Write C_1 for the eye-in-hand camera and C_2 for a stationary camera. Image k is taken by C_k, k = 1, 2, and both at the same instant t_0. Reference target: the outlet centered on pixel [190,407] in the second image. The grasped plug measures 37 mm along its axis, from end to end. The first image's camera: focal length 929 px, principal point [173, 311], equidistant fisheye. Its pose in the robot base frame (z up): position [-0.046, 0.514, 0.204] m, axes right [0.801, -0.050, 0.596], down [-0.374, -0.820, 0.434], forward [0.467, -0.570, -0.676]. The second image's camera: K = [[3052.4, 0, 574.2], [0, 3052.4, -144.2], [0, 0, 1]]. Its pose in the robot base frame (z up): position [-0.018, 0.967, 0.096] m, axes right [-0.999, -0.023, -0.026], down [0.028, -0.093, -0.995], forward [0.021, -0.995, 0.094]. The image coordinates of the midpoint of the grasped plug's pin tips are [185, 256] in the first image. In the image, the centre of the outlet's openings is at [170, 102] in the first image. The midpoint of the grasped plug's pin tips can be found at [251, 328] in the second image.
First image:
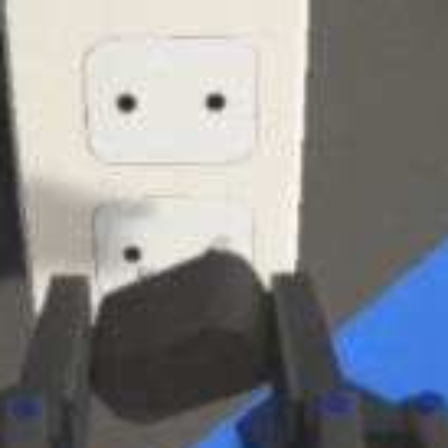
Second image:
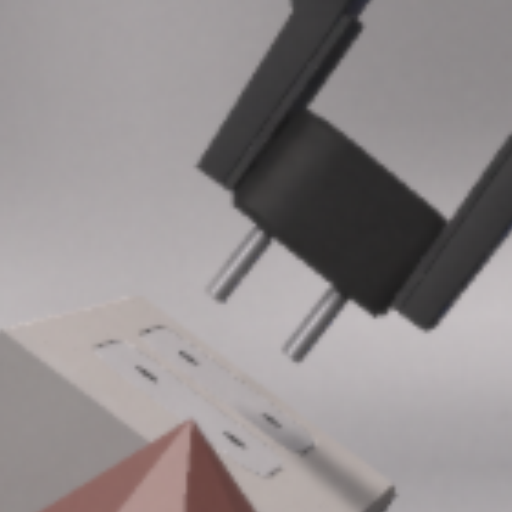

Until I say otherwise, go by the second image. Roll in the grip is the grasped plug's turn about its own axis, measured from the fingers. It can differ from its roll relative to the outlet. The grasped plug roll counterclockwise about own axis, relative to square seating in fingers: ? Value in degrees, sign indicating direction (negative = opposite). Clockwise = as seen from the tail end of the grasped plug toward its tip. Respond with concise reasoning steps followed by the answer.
Across its tip, its midline runs from [204, 291] to [297, 364]
Square in the fingers, that would run from [201, 288] to [301, 367]
So it's rolled about 28° counterclockwise
Final answer: 28
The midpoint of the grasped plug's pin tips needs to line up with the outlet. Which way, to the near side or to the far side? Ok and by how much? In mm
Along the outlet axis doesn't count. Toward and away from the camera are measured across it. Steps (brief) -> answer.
The second image: tip at [251, 328], outlet at [190, 407]
The first image: tip at [185, 256], outlet at [170, 102]
Let g be the gap along the axis, d the offset away from the second image's camera, and s the offset to the right in the second image
s ≈ 0.5 mm
In the second image it looks 17.6 mm out along the axis: 0.98 g + 0.18 d = 17.6
In the first image it looks 33.3 mm out along the axis: 0.35 g + 0.92 d + 0.15 s = 33.3
Solving: g = 12.2 mm, d = 31.5 mm
Final answer: 31.5 mm to the near side
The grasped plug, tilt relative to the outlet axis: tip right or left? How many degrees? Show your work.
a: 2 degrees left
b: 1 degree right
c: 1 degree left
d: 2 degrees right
Tip at [251, 328]
30 mm back along its center line: [354, 197]
If it were straight, that would be at [348, 193]
The difference has a component of 7.0 px right
At about 5.48 px/mm, that's 7.0 / 5.48 = 1.3 mm
Its tail end leans asin(1.3 / 30) = 2° that way, so its tip points left
Final answer: a
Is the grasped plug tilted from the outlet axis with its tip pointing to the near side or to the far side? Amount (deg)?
8 degrees to the near side
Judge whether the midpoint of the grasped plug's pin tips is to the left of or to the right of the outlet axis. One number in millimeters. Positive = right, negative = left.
0.5
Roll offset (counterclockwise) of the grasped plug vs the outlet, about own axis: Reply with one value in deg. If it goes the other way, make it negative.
28
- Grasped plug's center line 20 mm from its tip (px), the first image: [182, 317]
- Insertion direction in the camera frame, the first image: [0.01, -0.55, 0.84]
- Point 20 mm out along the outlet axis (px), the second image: [259, 311]
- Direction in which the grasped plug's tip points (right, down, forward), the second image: [-0.61, 0.77, -0.17]
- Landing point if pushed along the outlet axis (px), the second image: [211, 383]
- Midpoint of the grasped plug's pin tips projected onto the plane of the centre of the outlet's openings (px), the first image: [185, 230]
